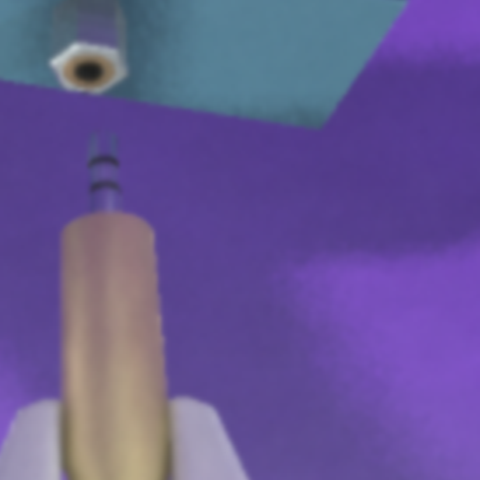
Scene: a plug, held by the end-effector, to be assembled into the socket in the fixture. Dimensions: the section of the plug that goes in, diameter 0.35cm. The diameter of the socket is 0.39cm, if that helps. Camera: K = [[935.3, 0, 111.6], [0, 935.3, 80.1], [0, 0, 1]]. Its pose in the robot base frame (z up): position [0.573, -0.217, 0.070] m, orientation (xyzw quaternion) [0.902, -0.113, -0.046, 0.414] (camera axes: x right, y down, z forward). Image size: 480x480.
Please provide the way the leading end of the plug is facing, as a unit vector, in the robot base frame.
[-0.03, 0.01, -1.00]
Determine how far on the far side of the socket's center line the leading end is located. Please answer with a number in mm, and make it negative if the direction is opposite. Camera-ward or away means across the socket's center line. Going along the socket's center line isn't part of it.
2.2
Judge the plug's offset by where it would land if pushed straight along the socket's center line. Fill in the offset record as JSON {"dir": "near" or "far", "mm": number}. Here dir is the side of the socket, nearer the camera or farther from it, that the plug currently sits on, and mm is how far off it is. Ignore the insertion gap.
{"dir": "far", "mm": 2.2}
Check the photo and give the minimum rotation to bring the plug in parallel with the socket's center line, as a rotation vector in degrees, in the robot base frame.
[-1, -2, 0]
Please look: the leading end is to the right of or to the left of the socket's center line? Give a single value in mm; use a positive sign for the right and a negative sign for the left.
1.6
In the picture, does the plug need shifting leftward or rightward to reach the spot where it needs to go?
It needs shifting leftward.
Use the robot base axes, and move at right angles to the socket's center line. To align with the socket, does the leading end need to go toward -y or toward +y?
+y
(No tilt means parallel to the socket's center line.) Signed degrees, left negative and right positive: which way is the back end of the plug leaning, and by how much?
+2°
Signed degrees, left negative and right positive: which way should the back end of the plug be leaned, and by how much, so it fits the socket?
-2°
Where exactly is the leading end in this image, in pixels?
[102, 135]
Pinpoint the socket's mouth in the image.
[89, 71]
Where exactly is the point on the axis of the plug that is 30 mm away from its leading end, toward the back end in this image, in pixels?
[113, 377]
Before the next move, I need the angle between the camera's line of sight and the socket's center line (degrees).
49 deg
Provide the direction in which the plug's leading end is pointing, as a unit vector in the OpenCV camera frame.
[-0.05, -0.76, 0.65]
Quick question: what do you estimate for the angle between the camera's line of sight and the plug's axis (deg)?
53 deg
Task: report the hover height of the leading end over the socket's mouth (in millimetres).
8.3 mm
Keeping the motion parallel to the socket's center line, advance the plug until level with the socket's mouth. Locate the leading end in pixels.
[101, 83]
